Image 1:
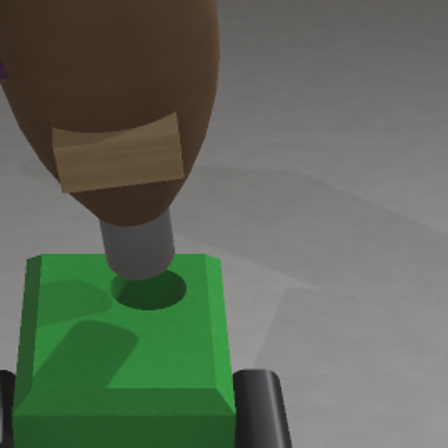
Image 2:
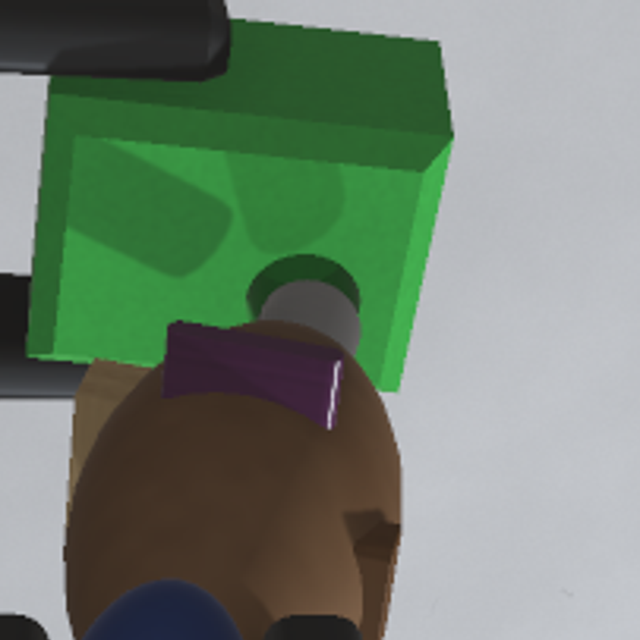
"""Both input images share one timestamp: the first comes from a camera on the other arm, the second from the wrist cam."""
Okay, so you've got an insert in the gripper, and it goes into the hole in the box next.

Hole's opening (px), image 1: (148, 287)
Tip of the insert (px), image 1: (140, 256)
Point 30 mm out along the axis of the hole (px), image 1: (150, 36)
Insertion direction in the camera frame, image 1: [-0.01, 0.76, 0.65]
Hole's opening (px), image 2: (302, 303)
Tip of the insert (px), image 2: (310, 325)
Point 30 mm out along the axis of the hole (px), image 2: (319, 554)
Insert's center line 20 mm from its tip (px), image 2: (263, 452)
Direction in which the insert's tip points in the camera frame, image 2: [0.19, -0.59, 0.78]
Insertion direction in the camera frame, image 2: [-0.02, -0.72, 0.70]
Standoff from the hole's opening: 4.1 mm
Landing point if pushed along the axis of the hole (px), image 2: (308, 294)
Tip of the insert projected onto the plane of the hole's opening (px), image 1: (140, 286)

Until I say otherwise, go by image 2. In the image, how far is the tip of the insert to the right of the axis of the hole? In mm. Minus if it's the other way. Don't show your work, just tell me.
0.5

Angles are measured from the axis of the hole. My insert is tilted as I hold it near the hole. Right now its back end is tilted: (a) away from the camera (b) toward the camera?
b

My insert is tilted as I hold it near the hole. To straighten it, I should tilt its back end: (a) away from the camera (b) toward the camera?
a

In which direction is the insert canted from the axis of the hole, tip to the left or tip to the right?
Right

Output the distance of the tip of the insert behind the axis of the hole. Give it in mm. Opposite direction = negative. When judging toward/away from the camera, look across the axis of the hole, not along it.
-0.8

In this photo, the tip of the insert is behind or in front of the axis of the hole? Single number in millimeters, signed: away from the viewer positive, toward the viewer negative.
-0.8

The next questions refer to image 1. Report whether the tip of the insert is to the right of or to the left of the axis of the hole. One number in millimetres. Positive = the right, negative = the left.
-0.8

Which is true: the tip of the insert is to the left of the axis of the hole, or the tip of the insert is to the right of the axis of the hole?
Left
